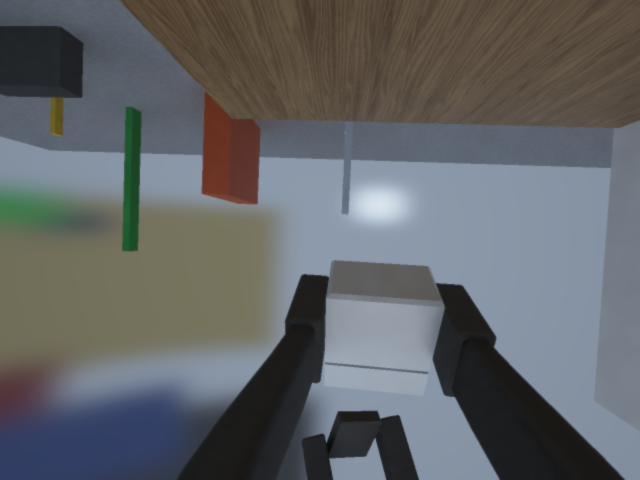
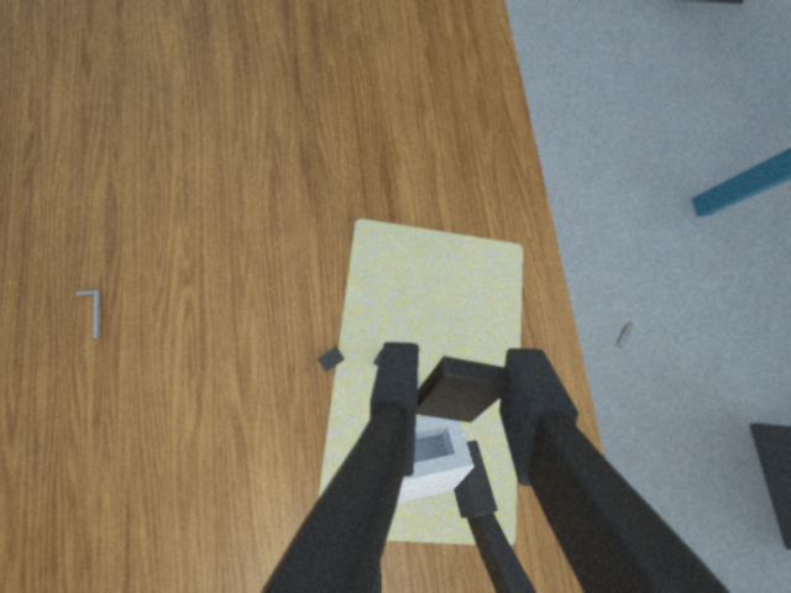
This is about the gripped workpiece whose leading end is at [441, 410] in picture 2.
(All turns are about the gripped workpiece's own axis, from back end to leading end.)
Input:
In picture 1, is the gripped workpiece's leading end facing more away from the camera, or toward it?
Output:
Toward
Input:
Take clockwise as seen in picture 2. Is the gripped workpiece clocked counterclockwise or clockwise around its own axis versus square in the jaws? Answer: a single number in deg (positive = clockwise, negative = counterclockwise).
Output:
-2
